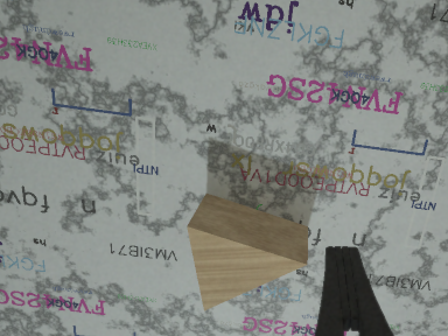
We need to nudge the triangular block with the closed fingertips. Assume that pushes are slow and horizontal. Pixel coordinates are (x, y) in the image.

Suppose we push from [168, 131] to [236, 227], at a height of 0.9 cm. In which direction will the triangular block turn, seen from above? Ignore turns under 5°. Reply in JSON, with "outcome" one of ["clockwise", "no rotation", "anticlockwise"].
{"outcome": "anticlockwise"}
